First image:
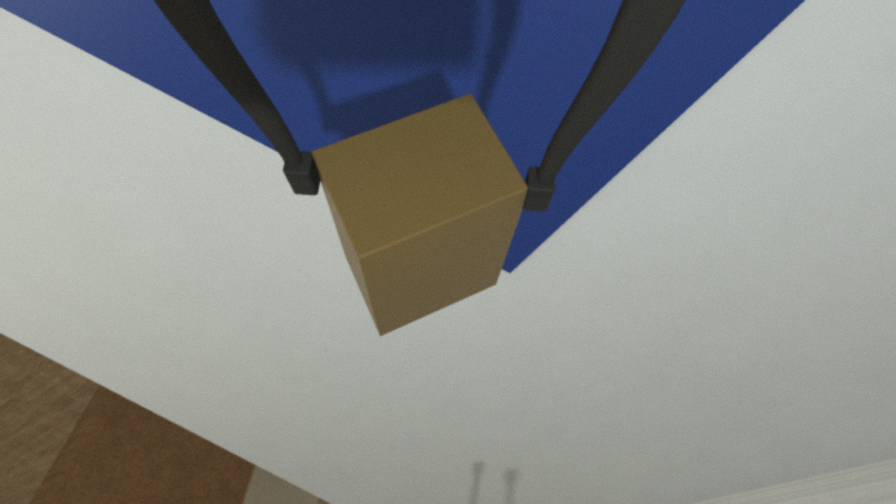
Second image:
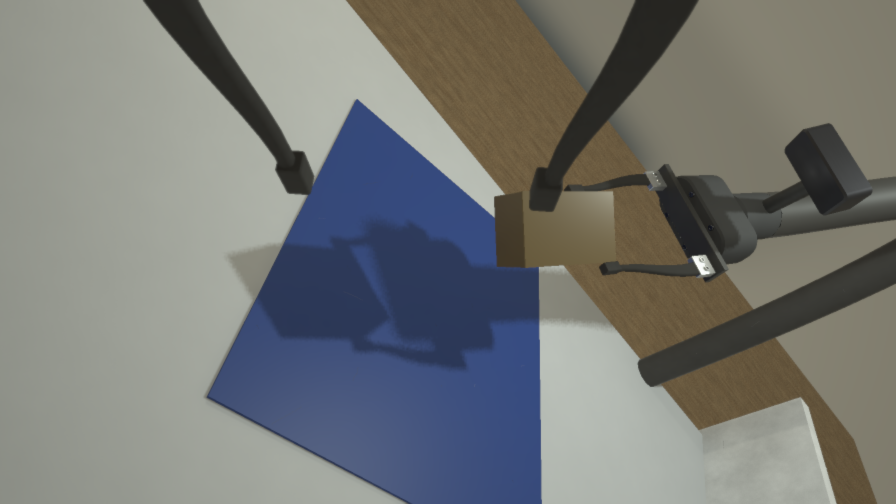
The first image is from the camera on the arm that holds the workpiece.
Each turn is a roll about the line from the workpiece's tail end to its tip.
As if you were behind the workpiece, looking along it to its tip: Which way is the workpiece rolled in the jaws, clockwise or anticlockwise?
anticlockwise

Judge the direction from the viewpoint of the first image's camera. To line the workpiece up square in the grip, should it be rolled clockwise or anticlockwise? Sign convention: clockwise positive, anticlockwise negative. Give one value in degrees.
30

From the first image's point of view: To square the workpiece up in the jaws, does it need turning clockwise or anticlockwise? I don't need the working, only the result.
clockwise
